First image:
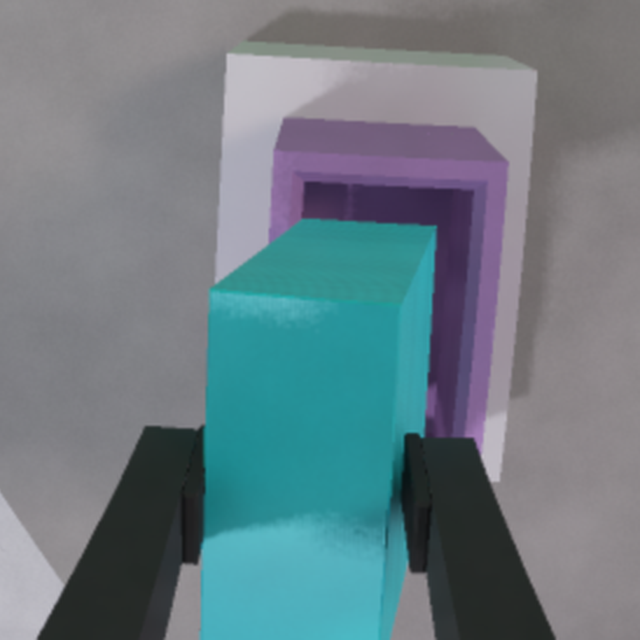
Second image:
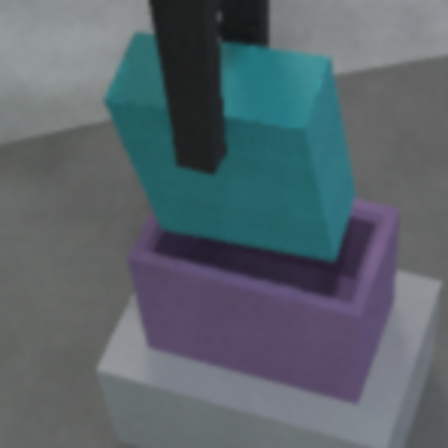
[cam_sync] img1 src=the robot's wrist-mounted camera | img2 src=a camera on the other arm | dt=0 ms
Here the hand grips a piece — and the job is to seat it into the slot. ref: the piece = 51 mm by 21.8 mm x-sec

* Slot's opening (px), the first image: (378, 348)
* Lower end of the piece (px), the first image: (362, 371)
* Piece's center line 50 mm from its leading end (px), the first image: (310, 475)
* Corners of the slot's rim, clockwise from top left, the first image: (303, 183), (475, 191), (447, 498), (284, 491)
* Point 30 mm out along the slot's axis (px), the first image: (386, 411)
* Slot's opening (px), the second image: (264, 232)
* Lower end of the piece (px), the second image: (258, 212)
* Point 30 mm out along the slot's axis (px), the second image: (259, 161)
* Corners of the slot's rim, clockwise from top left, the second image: (189, 174), (377, 218), (346, 297), (151, 247)
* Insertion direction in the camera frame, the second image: [0.03, 0.54, 0.84]
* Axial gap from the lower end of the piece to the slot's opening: 12.6 mm
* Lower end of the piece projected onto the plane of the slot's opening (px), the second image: (260, 240)
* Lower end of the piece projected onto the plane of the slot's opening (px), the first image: (359, 347)

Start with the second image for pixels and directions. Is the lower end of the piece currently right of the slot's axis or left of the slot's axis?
Left

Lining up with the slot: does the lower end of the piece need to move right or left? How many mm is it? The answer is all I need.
Right, 1.4 mm

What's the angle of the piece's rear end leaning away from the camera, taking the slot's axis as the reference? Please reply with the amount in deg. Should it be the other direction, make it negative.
-7

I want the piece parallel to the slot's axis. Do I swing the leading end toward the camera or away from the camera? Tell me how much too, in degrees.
Toward, 7°

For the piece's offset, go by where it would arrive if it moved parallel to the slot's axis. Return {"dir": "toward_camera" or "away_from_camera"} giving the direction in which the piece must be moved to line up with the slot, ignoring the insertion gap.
{"dir": "away_from_camera"}

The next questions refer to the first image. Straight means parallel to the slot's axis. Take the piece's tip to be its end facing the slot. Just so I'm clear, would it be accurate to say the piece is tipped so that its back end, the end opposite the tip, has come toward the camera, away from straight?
Yes

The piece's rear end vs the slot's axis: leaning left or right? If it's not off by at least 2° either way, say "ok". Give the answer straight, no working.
Left
